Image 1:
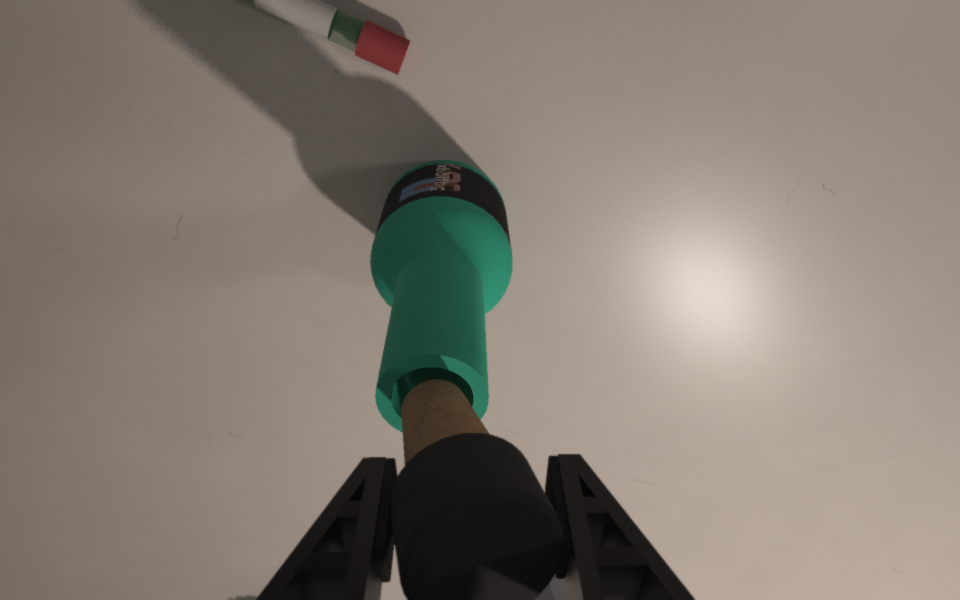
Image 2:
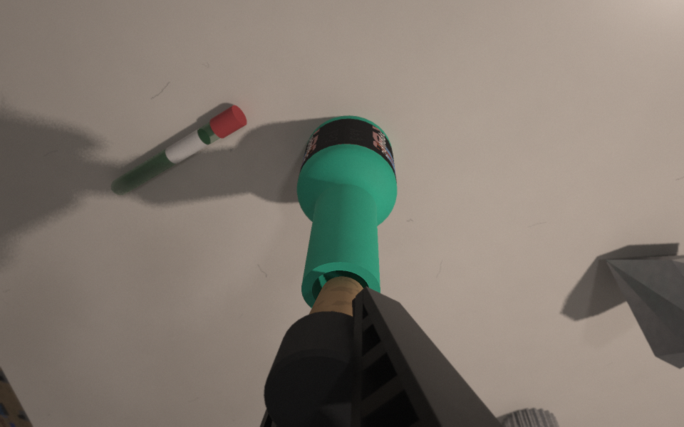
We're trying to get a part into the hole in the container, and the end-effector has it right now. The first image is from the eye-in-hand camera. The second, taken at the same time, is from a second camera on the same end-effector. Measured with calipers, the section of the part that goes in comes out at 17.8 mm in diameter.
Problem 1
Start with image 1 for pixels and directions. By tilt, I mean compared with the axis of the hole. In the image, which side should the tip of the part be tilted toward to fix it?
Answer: Right
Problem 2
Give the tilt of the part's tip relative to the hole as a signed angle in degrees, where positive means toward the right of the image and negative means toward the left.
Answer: -11°
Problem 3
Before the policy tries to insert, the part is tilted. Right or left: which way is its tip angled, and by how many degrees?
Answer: Left, 11 degrees
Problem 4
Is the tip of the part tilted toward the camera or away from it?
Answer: away
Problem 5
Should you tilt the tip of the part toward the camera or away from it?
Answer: toward
